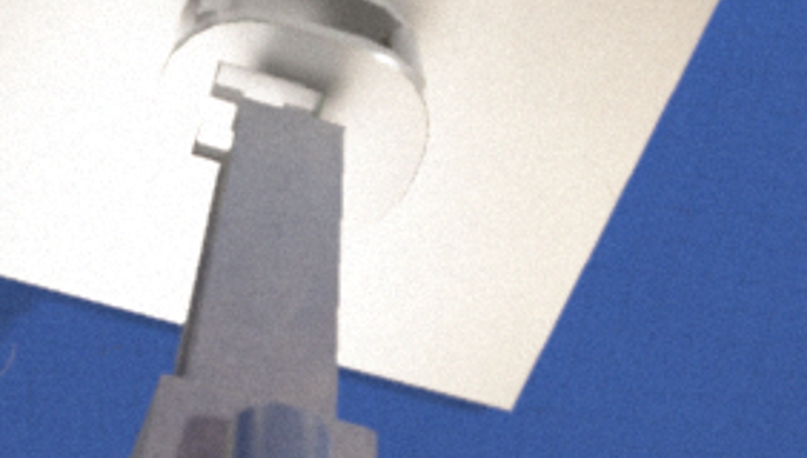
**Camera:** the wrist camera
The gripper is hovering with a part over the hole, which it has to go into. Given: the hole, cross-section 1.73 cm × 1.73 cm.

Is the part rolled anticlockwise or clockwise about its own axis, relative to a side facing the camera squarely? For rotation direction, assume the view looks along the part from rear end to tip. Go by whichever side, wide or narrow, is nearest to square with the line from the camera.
clockwise

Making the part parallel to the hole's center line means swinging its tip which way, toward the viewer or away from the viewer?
away

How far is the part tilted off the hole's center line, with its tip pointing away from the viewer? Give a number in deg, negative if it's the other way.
-7

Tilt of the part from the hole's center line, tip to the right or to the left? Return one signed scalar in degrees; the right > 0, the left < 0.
1

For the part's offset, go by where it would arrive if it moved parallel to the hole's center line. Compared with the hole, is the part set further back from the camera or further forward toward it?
Further back

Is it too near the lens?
No
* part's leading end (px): [278, 151]
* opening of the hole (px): [257, 124]
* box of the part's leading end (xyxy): [217, 96, 341, 203]
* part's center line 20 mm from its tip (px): [268, 237]
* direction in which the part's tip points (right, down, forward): [0.06, -0.48, 0.88]
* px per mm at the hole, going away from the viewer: 5.3
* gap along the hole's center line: 6.6 mm
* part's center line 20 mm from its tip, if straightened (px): [272, 223]
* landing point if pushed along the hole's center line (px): [280, 131]
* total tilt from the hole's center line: 7 deg
